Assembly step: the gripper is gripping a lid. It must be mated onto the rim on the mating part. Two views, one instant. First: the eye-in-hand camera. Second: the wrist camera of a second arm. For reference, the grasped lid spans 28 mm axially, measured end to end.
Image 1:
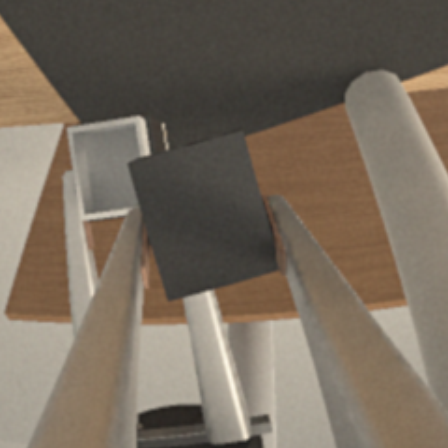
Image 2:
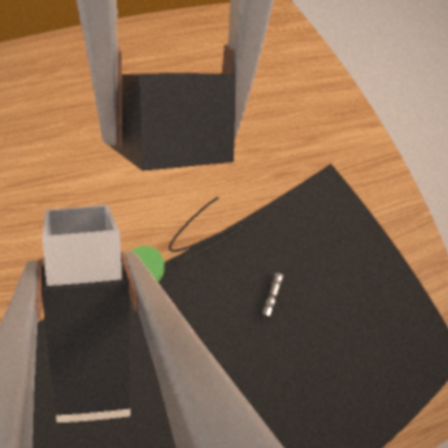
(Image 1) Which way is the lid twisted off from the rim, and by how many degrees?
Counterclockwise, 7°

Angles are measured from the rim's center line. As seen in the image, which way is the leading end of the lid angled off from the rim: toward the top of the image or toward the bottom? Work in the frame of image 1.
top

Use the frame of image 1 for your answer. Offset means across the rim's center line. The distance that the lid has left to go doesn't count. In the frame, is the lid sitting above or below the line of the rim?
Below

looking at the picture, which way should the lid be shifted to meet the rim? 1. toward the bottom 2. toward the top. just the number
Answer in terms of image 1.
2

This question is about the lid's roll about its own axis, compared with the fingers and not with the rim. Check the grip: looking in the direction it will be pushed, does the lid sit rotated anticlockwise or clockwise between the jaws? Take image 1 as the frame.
It sits rotated anticlockwise between the jaws.

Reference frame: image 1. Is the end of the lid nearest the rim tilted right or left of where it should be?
left

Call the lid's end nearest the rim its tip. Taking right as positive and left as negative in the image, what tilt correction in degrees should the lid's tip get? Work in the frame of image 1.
2°

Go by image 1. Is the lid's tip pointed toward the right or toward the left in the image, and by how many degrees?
Toward the left, 2°

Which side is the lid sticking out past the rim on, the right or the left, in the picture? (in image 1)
right

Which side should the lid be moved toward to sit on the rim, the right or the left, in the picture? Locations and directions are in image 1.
left
